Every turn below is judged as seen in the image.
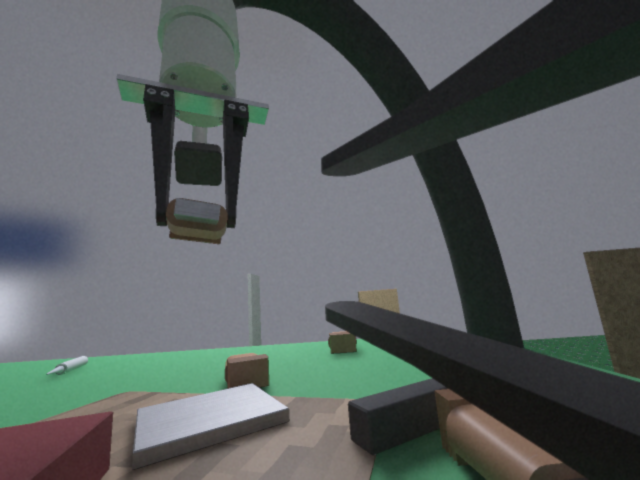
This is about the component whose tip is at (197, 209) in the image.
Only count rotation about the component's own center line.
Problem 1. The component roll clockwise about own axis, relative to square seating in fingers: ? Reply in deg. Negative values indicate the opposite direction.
7
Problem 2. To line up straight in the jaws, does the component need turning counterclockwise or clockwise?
counterclockwise
